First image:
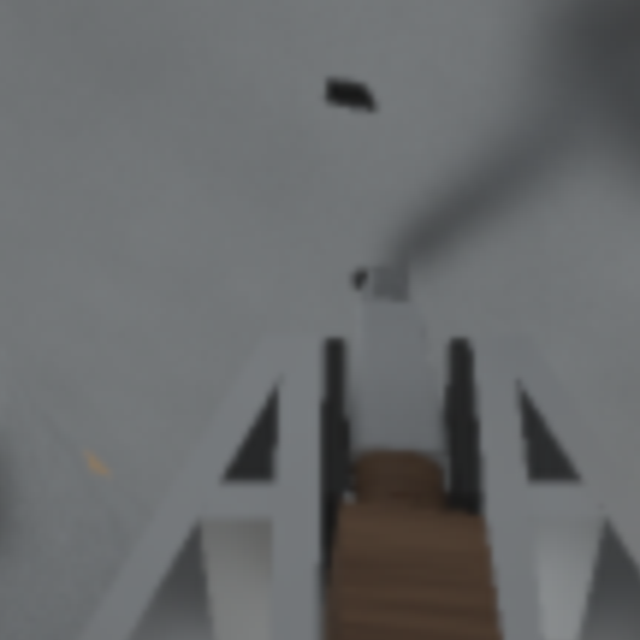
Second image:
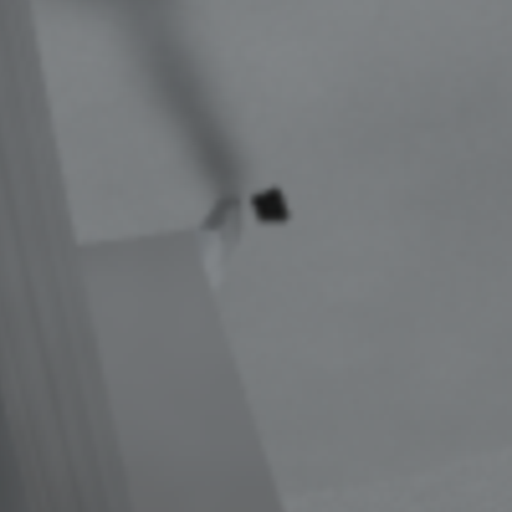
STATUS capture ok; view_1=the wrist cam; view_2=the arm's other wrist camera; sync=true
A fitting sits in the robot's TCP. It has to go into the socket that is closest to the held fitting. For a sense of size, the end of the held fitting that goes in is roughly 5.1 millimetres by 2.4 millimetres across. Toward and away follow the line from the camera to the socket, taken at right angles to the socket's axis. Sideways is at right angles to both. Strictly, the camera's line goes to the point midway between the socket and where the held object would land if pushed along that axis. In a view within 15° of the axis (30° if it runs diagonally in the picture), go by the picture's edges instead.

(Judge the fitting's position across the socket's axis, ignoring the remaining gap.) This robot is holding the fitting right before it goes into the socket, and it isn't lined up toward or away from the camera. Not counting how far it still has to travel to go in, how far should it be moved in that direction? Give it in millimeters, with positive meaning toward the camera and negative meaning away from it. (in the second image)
-2 mm
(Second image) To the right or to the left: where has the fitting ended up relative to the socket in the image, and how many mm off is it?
To the left, 3 mm
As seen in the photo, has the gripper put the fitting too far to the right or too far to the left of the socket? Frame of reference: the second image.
It has put it too far to the left.
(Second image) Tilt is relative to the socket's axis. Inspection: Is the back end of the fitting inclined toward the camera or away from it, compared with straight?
The back end is inclined 27° toward the camera.
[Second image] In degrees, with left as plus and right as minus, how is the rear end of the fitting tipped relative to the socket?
+18°
